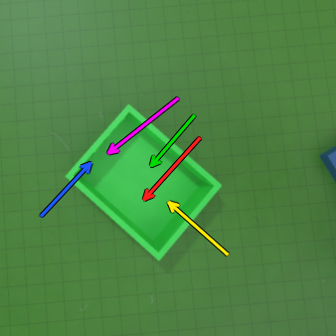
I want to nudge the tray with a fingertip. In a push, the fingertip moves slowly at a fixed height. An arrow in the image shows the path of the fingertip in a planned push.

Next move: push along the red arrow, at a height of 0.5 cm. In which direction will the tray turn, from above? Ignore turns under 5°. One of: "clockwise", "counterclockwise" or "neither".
clockwise
